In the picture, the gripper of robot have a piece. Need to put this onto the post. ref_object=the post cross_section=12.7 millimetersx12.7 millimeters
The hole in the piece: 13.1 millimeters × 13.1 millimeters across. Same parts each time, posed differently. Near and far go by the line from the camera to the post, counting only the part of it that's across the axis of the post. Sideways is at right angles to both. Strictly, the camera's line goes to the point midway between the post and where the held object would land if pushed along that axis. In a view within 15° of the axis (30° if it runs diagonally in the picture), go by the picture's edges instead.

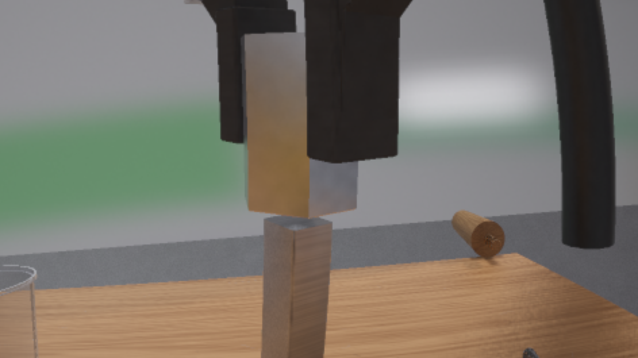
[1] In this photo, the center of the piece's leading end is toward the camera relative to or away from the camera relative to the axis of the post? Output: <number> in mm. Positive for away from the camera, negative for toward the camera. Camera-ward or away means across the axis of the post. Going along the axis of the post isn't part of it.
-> 0.0

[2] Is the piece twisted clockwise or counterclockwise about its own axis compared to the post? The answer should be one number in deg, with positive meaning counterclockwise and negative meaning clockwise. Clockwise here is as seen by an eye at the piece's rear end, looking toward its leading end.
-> 0
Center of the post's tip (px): (298, 220)

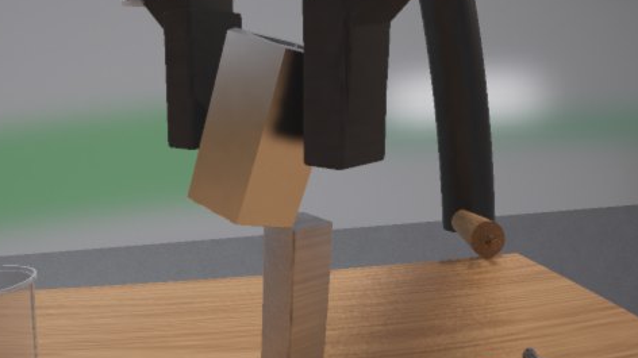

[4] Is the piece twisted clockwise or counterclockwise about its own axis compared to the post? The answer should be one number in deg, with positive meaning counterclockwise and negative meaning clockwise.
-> -8
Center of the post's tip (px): (298, 220)

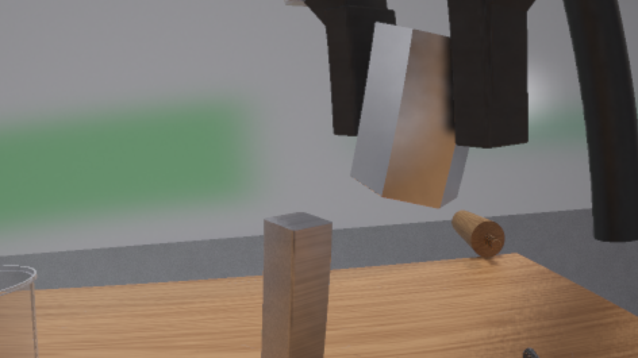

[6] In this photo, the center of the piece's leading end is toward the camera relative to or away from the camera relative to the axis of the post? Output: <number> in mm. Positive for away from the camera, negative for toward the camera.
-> 12.4

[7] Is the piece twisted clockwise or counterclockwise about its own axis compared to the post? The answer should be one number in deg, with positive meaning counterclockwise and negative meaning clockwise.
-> 18
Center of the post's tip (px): (298, 220)

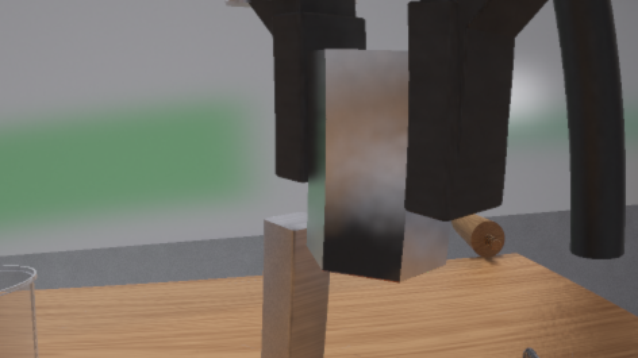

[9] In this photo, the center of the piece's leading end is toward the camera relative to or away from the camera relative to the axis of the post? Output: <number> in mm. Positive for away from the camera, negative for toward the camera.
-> -24.2

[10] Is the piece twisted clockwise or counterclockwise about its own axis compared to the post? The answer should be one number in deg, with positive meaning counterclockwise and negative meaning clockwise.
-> 2
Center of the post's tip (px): (298, 220)

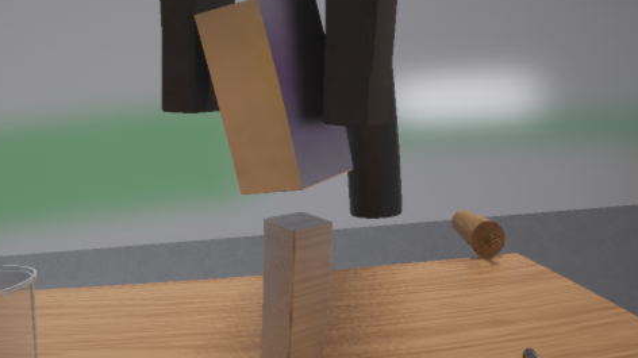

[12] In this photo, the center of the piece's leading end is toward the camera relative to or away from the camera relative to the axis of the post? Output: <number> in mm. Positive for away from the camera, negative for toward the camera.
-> -5.2

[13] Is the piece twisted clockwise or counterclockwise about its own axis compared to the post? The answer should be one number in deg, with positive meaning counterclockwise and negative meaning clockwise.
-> -1
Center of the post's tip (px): (298, 220)

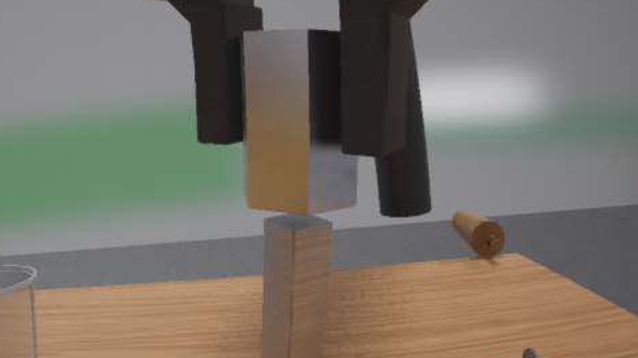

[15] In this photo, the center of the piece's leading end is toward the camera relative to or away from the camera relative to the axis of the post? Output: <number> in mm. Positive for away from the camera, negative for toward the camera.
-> -0.1

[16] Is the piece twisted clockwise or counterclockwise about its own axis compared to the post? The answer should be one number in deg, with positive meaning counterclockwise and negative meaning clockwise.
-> 0
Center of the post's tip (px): (298, 220)

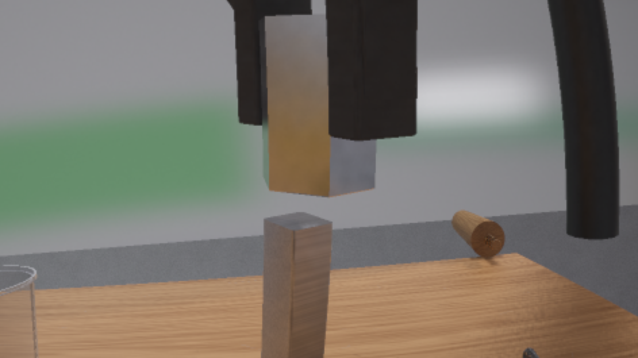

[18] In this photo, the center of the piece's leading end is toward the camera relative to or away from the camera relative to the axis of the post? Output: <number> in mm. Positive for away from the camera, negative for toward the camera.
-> 3.2

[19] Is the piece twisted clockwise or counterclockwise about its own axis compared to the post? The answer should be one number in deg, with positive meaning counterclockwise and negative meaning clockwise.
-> 0
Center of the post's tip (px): (298, 220)

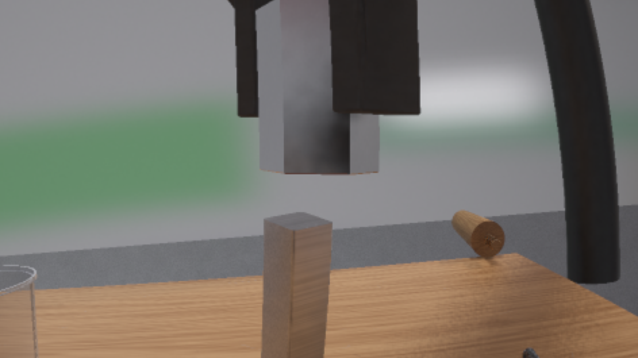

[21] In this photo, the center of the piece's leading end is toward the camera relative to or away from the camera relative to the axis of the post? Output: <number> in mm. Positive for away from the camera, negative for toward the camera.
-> 2.0

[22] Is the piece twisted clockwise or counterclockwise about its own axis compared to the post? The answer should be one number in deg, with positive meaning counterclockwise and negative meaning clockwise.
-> 17
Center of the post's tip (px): (298, 220)
